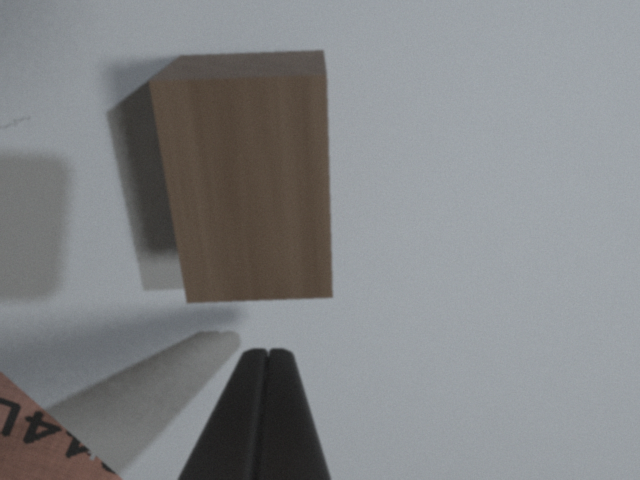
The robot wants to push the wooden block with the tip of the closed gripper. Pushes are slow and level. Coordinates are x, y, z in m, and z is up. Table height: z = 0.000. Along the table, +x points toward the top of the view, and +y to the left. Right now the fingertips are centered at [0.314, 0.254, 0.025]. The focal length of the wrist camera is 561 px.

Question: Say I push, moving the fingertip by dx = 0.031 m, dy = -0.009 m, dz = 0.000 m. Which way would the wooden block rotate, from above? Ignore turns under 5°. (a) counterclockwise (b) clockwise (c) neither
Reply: a

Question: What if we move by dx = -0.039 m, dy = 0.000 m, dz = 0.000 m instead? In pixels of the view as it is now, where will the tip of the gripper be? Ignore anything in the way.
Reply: [274, 462]

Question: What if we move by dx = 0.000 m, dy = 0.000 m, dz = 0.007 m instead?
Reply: [266, 373]
